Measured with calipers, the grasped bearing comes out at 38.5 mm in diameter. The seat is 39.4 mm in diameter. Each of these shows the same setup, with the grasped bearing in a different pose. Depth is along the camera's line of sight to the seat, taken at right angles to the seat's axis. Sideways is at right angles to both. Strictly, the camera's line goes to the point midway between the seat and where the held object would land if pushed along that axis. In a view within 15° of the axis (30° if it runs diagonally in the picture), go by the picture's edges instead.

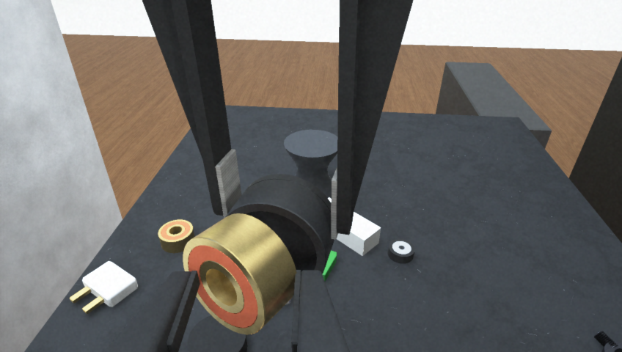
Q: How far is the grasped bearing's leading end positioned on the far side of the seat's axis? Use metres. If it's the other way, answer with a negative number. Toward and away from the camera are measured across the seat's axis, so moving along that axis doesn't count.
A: -0.0085
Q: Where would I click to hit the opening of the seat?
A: (271, 250)
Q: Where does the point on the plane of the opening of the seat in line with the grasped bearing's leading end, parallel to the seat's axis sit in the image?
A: (270, 233)
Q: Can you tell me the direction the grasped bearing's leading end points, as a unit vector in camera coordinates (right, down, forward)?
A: [0.56, -0.38, 0.74]

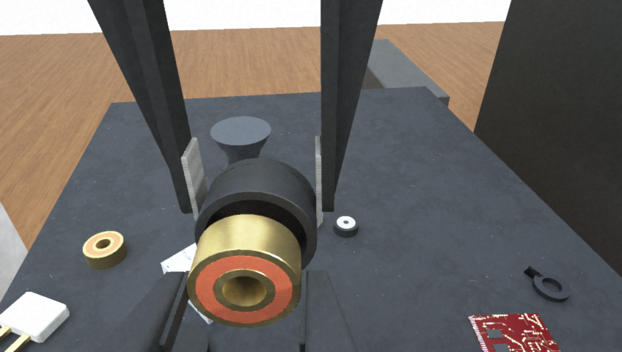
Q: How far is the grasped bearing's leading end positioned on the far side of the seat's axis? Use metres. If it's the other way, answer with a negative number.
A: 0.0020
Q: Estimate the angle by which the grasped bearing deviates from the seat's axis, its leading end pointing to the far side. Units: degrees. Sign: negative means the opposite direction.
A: 1
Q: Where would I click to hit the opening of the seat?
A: (255, 241)
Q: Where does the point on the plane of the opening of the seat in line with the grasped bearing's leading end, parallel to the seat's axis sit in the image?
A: (251, 244)
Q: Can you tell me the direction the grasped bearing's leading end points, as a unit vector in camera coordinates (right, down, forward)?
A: [-0.04, -0.53, 0.85]

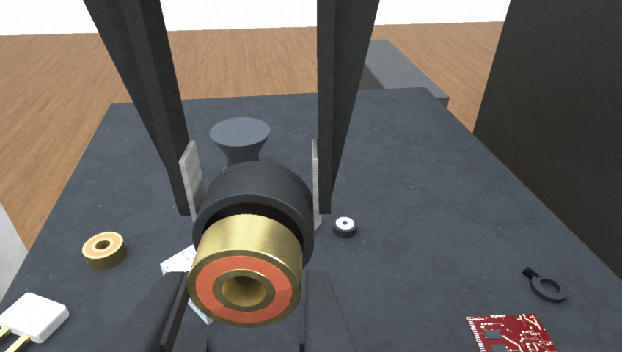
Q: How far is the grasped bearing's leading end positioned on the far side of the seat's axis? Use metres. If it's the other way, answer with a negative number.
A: 0.0000
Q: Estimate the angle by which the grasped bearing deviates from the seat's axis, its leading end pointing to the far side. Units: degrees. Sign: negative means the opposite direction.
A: 0
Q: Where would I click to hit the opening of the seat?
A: (253, 243)
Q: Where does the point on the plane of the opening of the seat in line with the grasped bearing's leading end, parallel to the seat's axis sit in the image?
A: (253, 243)
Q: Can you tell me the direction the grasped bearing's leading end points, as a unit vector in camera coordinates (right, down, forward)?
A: [0.01, -0.53, 0.85]

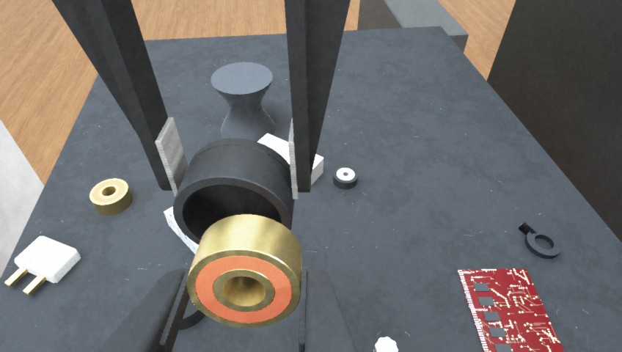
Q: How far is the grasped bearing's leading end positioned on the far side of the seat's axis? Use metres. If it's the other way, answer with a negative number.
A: 0.0001
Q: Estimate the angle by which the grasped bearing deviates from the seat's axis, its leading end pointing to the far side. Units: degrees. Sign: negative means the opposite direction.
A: 10
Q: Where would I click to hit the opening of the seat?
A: (232, 221)
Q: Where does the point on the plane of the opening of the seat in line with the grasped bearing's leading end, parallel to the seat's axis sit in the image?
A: (256, 226)
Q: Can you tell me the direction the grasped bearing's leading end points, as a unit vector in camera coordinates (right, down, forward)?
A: [0.01, -0.53, 0.85]

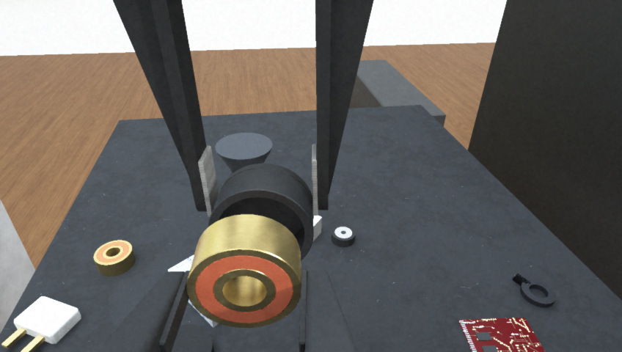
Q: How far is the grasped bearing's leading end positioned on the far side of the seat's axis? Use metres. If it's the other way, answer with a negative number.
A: -0.0108
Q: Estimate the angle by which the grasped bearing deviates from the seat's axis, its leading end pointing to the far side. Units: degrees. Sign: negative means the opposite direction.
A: -2
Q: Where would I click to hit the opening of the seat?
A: (260, 234)
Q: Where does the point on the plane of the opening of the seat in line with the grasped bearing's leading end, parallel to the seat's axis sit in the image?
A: (257, 213)
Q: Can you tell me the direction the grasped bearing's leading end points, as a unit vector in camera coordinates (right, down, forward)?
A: [-0.05, -0.53, 0.85]

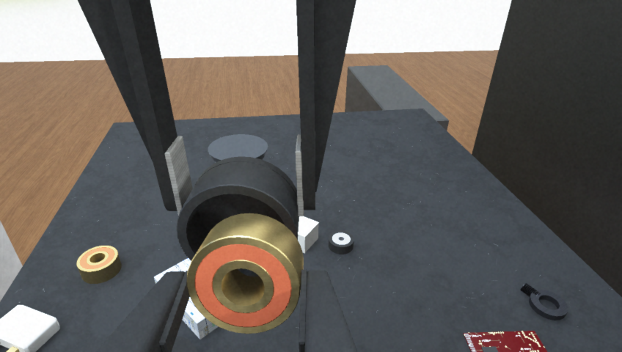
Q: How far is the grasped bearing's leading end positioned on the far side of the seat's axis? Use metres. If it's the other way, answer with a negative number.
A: 0.0024
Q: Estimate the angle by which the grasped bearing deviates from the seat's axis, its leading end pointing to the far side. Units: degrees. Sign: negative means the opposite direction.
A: 8
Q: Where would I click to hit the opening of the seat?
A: (237, 237)
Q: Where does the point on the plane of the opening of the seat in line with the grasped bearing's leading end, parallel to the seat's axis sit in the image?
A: (255, 246)
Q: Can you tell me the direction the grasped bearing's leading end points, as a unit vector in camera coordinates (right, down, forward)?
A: [0.05, -0.33, 0.94]

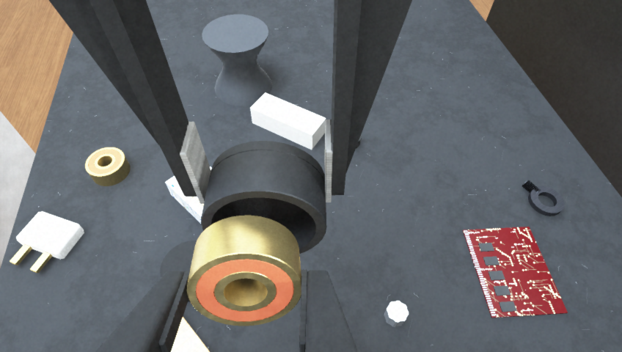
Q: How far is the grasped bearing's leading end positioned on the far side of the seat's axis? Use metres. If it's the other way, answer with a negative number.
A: 0.0049
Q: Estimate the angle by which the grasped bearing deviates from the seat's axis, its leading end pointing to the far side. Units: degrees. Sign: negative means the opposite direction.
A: 15
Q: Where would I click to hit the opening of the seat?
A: (264, 228)
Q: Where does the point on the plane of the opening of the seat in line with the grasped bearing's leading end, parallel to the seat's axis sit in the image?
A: (249, 234)
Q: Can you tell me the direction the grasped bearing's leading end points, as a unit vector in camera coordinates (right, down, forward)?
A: [-0.09, -0.59, 0.81]
